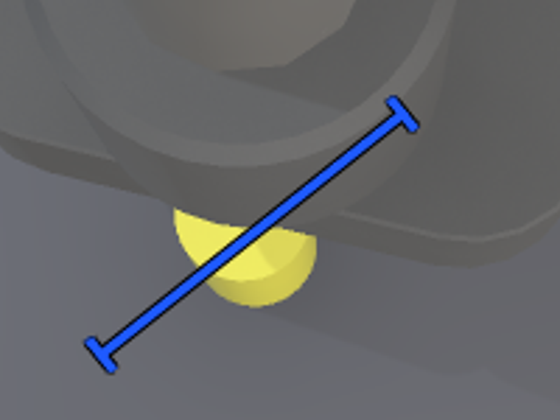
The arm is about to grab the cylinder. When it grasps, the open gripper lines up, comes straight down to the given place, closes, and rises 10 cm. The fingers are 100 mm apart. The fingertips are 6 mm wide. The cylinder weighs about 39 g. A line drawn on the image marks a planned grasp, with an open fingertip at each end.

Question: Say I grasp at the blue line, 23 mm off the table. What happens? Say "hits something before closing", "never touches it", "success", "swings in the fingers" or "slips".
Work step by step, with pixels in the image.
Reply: Open fingertips: (101, 354) and (402, 114)
Way in: clear.
The fingers overlap it by 26 mm from their tips.
Width at the pads: 33 mm
Once gripped, the pads press on it head-on.
Weight: about 39 g
Center of mass: (249, 229), 1 mm horizontally from the middle of where it's gripped
The pads can hold that.
Answer: success
